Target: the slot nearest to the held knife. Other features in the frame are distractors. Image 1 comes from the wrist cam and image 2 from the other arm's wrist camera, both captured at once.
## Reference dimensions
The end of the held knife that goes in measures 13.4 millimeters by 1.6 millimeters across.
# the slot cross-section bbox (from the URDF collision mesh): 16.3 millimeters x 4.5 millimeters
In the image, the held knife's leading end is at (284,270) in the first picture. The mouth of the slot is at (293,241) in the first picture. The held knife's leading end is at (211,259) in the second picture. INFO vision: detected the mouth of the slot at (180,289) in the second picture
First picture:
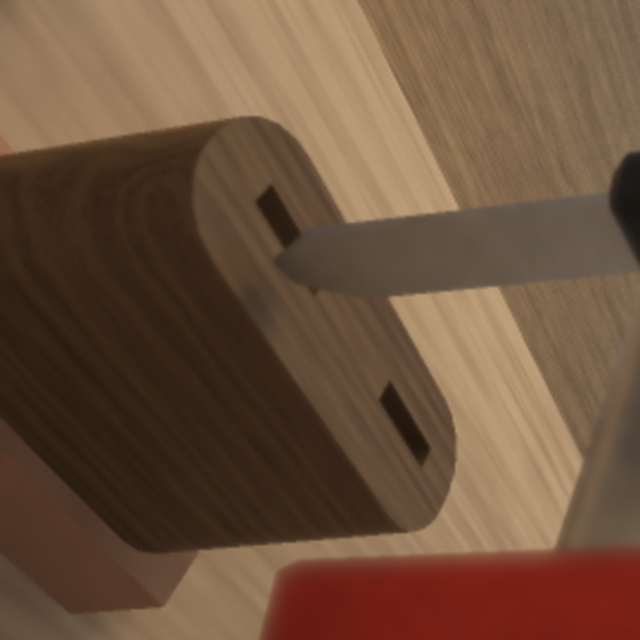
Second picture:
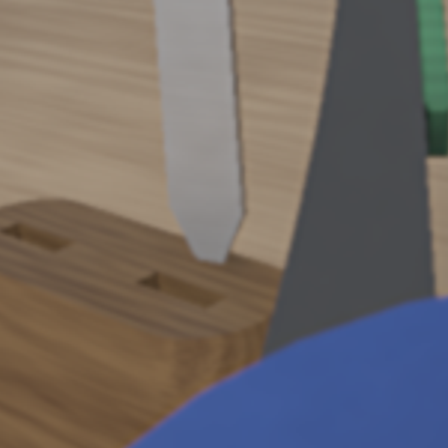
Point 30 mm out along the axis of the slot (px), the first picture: (497,213)
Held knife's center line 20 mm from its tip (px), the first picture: (421,255)
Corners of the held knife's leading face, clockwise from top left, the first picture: (274,257), (296,278), (294,283), (272,262)
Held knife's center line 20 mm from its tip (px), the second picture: (202,132)
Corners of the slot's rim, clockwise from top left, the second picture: (134,282), (157,271), (228,296), (205,309)
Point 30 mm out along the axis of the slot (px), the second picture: (158,97)
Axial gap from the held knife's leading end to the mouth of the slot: 0.2 cm
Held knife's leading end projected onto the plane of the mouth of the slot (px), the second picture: (212,272)
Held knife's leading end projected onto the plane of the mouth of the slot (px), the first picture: (270,272)
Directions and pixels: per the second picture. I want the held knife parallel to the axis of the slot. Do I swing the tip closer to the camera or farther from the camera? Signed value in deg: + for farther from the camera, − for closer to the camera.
1
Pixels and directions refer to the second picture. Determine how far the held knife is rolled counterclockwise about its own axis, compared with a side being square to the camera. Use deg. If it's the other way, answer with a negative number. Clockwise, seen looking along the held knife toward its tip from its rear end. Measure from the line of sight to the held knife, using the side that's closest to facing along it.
-35
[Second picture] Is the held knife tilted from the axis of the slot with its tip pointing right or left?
Left
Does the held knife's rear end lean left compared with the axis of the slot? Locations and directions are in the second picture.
No
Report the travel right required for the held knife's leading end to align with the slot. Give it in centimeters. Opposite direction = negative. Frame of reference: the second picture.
-0.5
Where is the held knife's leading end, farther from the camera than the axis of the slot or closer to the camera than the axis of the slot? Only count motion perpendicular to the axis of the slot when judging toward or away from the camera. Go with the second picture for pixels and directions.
Farther
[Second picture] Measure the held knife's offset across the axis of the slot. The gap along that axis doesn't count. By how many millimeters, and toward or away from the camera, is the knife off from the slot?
4 mm away from the camera.
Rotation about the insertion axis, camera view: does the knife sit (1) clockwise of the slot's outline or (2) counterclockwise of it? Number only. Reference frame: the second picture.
2
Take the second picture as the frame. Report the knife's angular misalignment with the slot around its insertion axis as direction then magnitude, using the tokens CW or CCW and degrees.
CCW 15
